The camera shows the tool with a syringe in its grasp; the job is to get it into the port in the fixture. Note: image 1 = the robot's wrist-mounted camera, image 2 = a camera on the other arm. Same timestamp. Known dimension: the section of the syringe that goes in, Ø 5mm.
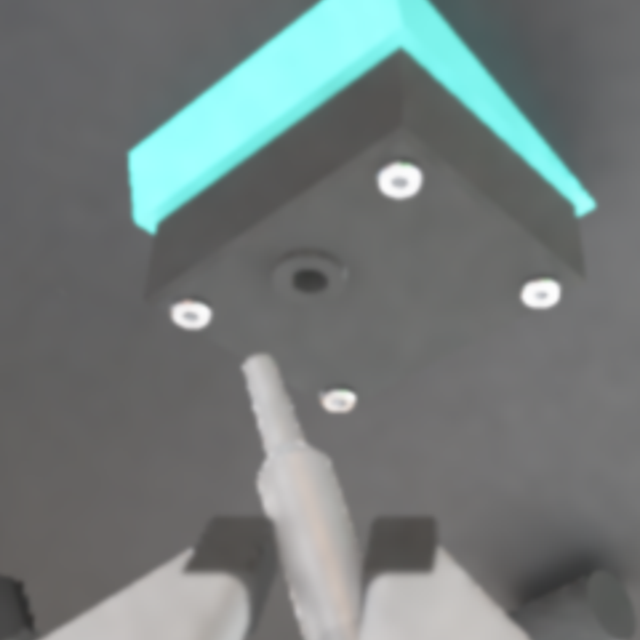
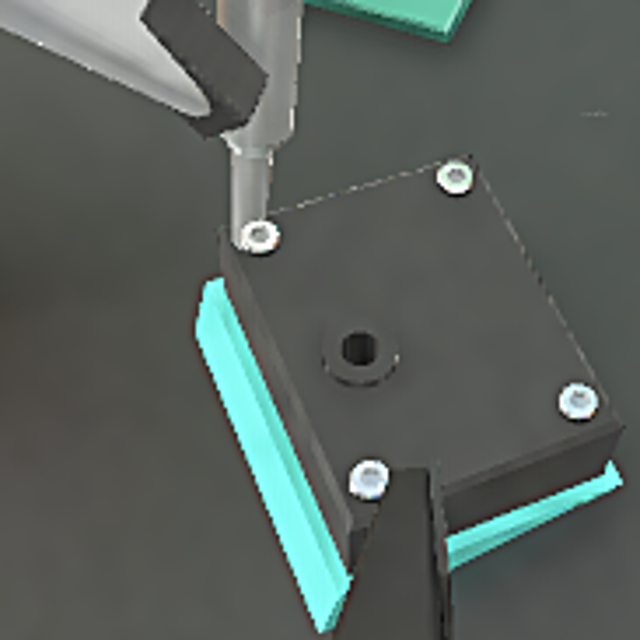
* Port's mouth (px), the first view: [309, 281]
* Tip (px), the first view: [259, 364]
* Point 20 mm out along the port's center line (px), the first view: [304, 387]
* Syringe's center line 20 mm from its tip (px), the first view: [299, 489]
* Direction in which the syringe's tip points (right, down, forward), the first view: [-0.34, -0.76, 0.55]
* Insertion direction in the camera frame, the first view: [-0.04, -0.81, 0.58]
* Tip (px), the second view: [248, 242]
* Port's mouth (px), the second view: [360, 349]
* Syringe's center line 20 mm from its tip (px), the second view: [255, 107]
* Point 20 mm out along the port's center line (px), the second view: [362, 272]
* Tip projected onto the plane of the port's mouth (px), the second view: [259, 346]
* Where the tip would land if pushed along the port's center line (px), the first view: [270, 218]
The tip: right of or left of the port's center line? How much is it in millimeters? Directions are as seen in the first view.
6.3 mm left
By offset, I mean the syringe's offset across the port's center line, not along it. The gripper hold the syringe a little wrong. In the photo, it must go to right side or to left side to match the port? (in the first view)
Right side
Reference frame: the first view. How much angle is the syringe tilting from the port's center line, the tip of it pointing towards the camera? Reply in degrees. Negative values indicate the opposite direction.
-3
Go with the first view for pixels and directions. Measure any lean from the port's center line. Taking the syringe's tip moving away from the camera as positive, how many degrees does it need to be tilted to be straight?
-3°
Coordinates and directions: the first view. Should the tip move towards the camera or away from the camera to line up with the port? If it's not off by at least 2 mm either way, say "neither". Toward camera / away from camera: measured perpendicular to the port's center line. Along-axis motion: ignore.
Away
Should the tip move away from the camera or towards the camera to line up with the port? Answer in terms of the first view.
Away
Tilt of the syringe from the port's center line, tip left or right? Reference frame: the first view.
Left
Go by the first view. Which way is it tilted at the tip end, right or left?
left
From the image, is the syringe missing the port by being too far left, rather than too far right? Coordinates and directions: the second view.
Yes
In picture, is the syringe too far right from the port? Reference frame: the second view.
No
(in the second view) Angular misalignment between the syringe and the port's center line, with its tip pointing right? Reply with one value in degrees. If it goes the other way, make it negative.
-6
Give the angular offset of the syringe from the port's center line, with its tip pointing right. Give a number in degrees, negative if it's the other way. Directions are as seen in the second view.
-6
